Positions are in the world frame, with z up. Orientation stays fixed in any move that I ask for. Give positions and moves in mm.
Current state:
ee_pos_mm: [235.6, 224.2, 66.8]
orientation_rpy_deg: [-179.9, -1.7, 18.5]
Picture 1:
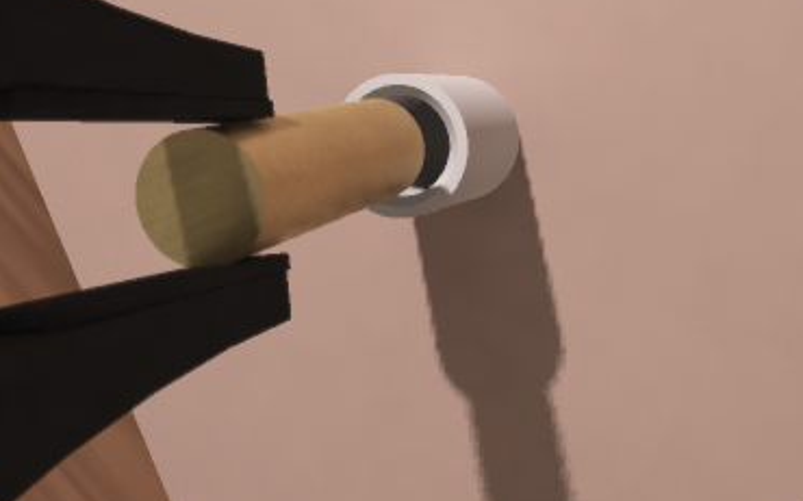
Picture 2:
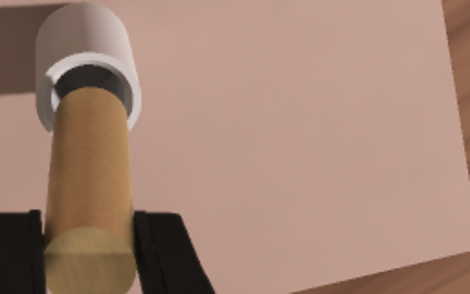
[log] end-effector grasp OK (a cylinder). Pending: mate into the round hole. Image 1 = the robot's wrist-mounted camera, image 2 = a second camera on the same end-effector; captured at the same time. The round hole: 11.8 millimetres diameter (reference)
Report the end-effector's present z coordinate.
66.8
